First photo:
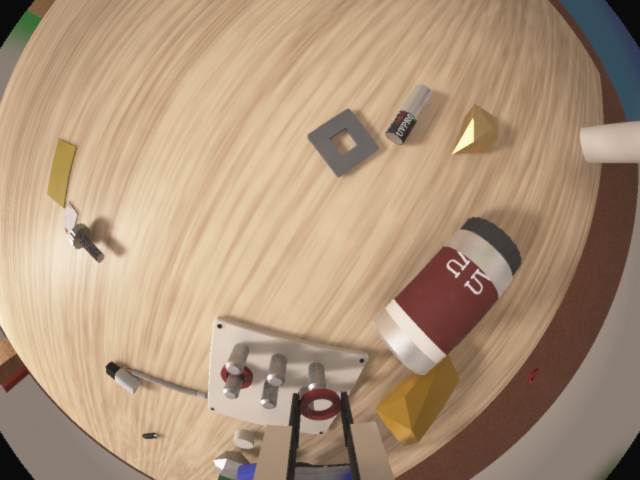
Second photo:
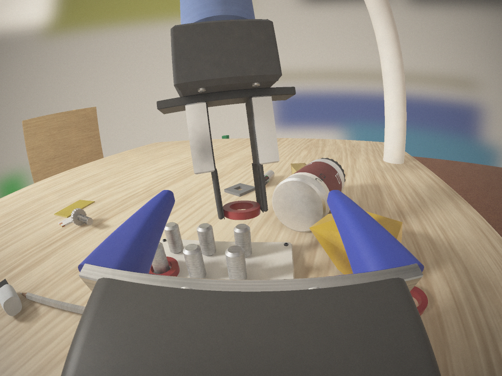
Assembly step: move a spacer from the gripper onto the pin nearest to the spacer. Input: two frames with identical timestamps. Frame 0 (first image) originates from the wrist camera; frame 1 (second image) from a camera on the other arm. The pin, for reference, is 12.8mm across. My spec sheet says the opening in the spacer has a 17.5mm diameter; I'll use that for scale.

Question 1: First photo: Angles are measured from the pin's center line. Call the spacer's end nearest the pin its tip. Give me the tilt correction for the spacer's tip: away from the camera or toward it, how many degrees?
Toward the camera, 5.4°
